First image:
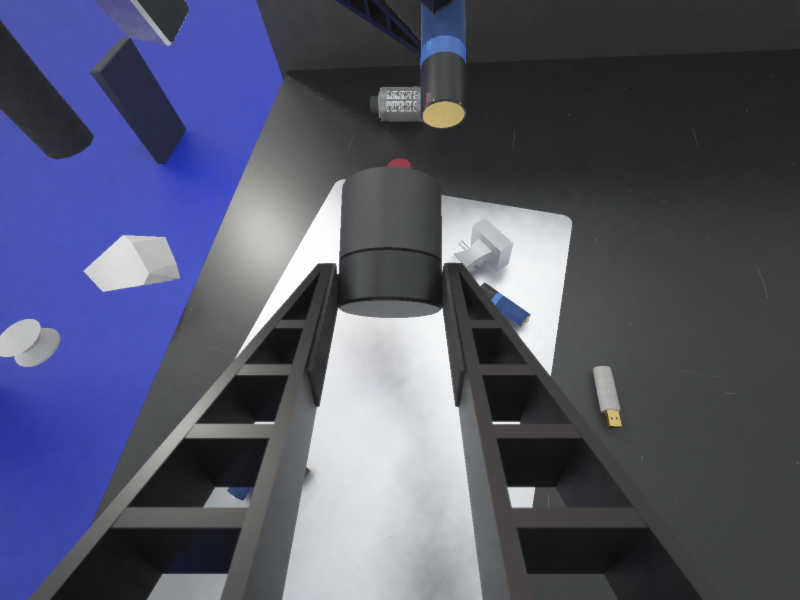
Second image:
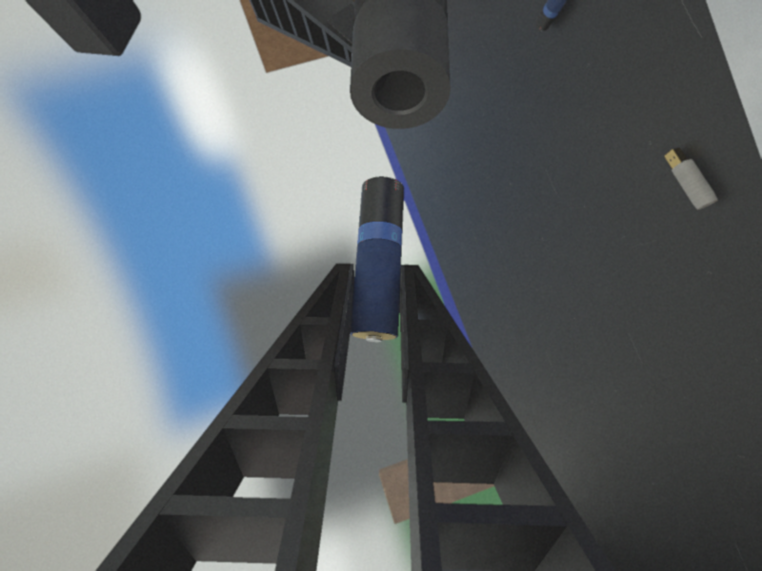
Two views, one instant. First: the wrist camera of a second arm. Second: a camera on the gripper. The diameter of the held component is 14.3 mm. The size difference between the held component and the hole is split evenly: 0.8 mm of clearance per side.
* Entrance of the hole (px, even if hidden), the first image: (391, 192)
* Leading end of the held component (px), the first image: (443, 115)
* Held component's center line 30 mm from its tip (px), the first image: (443, 31)
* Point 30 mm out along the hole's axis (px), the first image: (393, 108)
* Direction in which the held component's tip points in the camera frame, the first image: [-0.01, 0.99, -0.17]
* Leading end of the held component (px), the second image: (383, 187)
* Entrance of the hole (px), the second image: (399, 94)
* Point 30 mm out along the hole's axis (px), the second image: (398, 178)
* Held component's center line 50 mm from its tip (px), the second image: (374, 336)
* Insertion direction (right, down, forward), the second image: [0.02, -0.95, 0.30]
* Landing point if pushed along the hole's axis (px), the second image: (384, 130)
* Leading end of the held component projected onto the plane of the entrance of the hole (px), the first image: (444, 183)
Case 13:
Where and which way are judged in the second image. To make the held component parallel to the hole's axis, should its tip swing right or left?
Left
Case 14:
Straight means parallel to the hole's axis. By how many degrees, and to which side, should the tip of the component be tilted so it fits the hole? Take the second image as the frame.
2° to the left
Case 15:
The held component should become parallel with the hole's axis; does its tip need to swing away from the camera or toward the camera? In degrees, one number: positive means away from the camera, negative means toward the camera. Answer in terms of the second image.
0
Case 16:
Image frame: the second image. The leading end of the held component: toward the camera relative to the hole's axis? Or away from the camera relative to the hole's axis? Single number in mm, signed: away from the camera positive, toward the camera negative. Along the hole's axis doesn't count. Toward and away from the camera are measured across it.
+16.3
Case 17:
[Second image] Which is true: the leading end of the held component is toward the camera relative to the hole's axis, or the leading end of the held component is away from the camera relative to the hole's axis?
Away
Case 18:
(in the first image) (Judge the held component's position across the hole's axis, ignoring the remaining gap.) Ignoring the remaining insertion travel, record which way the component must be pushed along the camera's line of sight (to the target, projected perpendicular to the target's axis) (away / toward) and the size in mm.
Away, 5.6 mm
